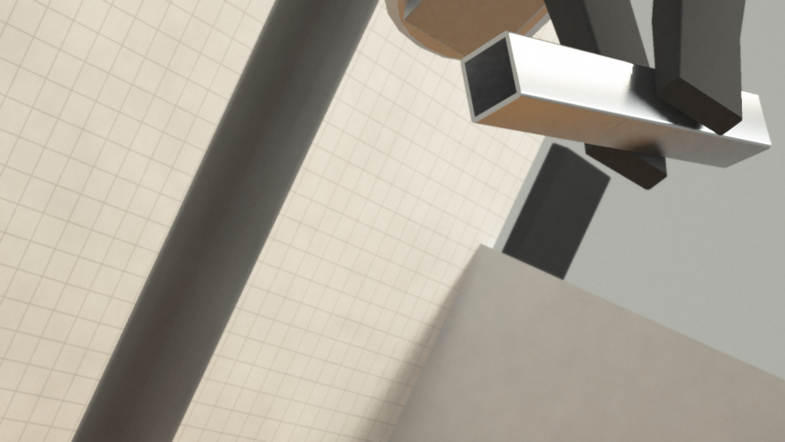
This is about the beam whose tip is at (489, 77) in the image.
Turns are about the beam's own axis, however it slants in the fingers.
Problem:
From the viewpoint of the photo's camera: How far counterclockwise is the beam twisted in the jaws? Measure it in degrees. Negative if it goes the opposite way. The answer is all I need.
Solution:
-11.1
